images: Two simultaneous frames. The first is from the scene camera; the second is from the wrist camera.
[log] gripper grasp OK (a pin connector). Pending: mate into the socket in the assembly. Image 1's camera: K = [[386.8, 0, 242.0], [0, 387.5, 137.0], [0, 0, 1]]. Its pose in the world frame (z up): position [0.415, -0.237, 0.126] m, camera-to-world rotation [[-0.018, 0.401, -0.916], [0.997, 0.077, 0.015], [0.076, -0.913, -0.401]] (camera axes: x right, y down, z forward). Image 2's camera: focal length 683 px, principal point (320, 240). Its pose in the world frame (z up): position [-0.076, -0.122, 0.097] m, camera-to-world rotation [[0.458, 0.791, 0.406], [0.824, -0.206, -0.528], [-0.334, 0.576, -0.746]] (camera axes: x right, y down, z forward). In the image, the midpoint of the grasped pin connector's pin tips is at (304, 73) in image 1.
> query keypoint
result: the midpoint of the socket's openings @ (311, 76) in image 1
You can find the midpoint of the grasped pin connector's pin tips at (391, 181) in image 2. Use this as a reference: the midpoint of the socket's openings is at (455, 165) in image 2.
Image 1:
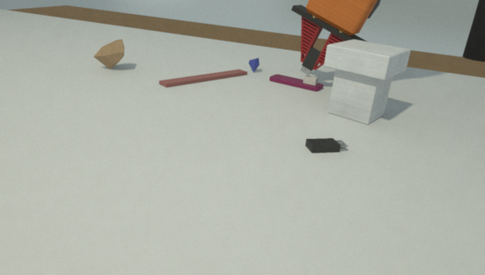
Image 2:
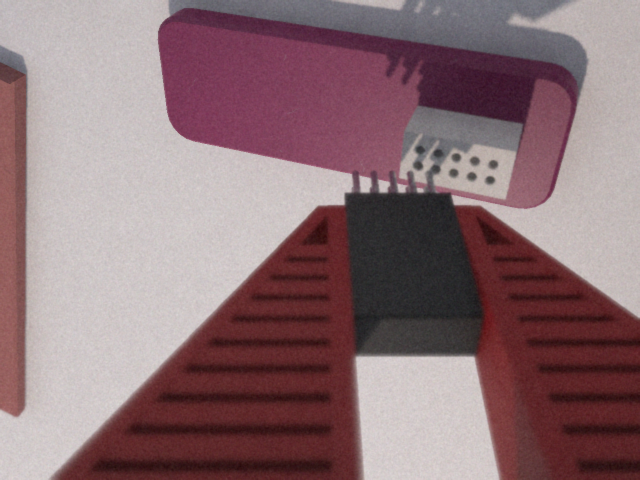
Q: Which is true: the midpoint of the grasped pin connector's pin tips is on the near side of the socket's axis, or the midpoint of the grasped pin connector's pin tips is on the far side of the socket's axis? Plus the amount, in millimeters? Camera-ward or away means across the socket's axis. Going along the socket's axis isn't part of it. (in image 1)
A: 0.5 mm to the far side
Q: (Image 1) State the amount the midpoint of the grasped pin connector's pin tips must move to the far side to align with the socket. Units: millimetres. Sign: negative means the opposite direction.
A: -0.5
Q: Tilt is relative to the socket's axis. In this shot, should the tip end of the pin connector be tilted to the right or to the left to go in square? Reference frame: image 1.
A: It should be tilted to the right.
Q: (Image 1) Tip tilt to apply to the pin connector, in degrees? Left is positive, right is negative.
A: -18.7°
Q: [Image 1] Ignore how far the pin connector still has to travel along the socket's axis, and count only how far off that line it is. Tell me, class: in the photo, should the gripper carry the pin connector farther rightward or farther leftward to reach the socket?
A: It should carry it farther rightward.
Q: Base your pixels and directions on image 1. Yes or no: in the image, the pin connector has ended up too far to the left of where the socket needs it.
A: Yes
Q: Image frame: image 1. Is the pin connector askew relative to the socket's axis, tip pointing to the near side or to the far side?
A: far side
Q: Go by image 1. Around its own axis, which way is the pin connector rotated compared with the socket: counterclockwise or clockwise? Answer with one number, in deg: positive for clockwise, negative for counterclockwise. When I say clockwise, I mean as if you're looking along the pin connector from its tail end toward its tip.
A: -1.4
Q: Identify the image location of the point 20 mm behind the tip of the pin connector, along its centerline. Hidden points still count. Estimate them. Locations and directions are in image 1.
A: (312, 58)
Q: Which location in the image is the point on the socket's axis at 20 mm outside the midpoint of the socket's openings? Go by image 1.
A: (313, 60)
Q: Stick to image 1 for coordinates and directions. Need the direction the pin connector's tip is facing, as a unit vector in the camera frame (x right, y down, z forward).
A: [-0.37, 0.78, 0.51]
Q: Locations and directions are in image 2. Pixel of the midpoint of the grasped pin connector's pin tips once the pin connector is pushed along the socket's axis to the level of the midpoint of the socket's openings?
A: (397, 169)
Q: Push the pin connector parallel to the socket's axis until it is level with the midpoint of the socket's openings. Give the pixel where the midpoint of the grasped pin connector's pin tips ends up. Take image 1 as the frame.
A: (304, 75)
